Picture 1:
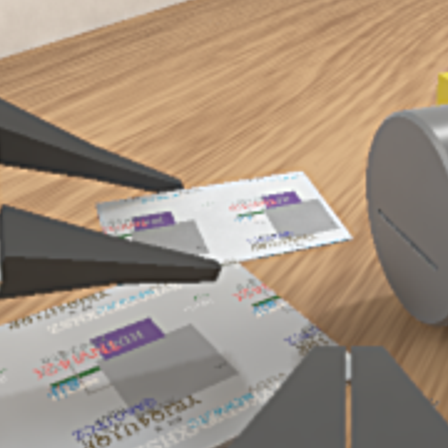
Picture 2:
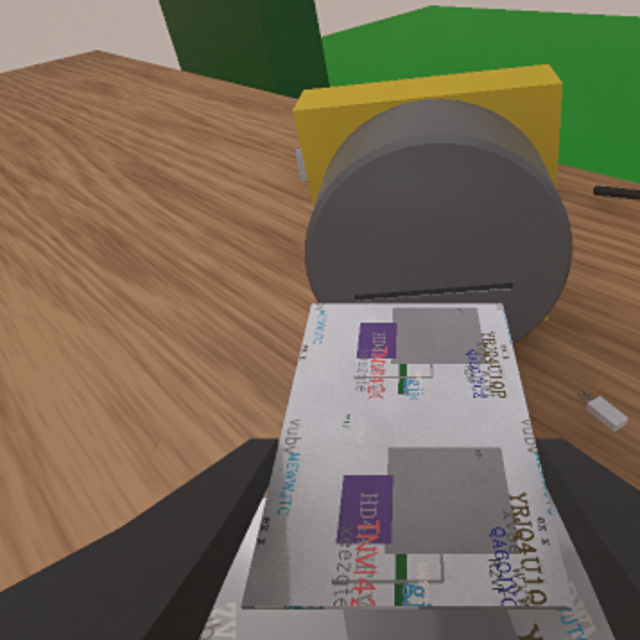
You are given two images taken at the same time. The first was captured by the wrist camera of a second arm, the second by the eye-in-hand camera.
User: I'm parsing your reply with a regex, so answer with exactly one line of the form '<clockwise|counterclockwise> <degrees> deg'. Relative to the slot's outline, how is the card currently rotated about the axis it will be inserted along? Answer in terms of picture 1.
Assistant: clockwise 6 deg
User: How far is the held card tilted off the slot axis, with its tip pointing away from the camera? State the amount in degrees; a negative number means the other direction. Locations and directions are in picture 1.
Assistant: 1
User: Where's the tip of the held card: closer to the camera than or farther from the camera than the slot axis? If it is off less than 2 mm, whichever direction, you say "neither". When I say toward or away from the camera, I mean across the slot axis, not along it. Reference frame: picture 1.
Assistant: closer
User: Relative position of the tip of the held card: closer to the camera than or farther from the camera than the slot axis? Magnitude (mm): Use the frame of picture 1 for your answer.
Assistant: 4 mm closer
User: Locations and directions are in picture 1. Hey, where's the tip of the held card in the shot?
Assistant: (326, 203)
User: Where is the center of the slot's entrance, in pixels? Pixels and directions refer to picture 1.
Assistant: (405, 237)
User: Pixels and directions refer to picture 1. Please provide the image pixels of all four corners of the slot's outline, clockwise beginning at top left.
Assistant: (378, 208), (436, 266), (436, 271), (377, 212)
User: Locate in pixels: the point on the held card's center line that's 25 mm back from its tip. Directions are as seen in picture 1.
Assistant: (266, 213)
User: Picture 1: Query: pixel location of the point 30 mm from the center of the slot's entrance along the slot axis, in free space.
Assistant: (339, 250)
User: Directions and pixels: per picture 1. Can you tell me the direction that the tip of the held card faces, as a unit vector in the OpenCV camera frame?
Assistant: [0.92, -0.16, 0.37]
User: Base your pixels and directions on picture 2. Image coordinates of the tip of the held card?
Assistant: (407, 304)
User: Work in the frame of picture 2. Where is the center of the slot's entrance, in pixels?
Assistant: (433, 292)
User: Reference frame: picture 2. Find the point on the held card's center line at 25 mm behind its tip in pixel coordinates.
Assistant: (407, 362)
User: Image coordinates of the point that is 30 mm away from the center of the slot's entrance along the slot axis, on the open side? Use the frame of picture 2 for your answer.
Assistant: (435, 347)
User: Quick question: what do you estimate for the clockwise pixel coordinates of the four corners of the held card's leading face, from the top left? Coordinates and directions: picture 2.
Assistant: (316, 303), (497, 303), (497, 306), (316, 306)
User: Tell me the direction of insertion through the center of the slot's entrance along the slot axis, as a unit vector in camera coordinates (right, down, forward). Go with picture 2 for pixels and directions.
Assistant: [0.01, -0.61, 0.79]
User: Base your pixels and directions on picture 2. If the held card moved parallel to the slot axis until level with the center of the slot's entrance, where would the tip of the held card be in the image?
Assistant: (408, 246)
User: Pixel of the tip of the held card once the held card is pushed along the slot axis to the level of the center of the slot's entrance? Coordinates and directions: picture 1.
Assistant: (399, 190)
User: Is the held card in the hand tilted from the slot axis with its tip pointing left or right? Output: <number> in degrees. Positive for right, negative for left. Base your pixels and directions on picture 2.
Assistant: -1
